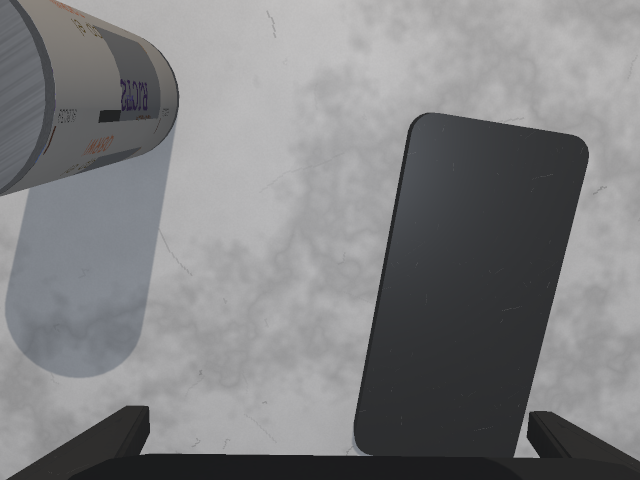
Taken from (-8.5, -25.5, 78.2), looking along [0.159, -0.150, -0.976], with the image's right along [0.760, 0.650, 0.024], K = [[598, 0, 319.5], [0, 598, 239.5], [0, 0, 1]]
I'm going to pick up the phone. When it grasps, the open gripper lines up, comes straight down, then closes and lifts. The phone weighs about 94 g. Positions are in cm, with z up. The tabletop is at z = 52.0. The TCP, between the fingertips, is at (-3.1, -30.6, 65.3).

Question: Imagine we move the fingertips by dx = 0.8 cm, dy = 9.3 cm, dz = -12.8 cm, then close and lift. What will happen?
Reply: A finger catches its edge, and pushes it aside.
